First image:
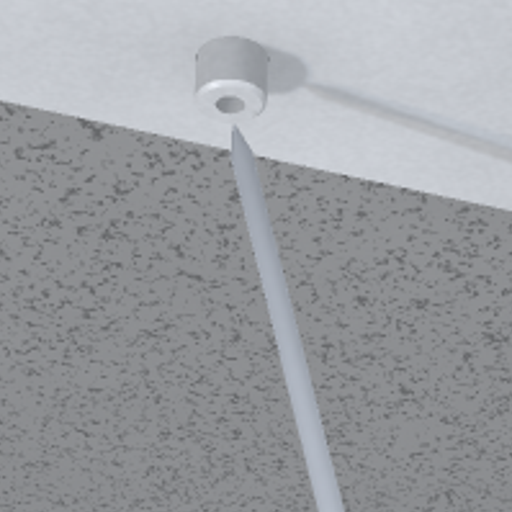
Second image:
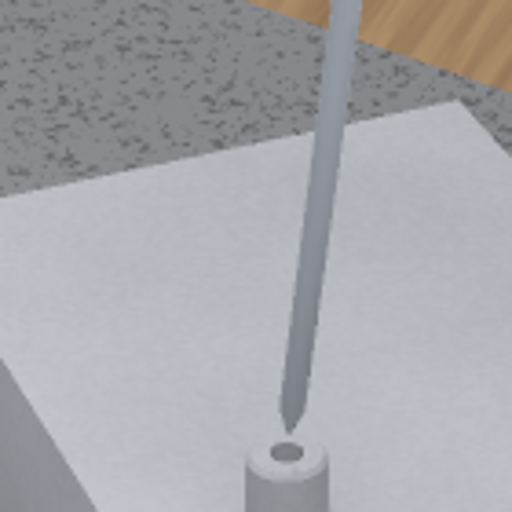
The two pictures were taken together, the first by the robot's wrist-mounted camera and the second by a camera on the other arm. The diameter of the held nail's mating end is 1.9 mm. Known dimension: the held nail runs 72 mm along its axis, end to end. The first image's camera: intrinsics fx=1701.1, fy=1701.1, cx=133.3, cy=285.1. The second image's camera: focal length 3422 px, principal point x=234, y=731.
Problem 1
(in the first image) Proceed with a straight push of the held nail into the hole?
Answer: Not yet. Swing the held nail's back end 14° left and 6° towards the camera, pivoting on its tip. Then push it straight in.
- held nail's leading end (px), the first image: x=234, y=125
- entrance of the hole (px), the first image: x=230, y=105
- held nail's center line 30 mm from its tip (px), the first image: x=317, y=457
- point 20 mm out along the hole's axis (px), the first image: x=222, y=310
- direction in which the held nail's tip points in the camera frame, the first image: [-0.19, -0.89, 0.40]
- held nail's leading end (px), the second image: x=288, y=433
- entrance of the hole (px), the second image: x=286, y=452
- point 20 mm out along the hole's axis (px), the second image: x=287, y=217
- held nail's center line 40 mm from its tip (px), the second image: x=343, y=26
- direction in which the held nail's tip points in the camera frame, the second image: [-0.07, 0.57, 0.82]
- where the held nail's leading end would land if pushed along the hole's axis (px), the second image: x=288, y=455
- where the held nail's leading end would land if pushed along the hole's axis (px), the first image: x=234, y=106

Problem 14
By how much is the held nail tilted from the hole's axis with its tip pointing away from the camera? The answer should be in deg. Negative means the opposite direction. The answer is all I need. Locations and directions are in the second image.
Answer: 15

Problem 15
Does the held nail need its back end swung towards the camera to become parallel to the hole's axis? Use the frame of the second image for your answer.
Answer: no
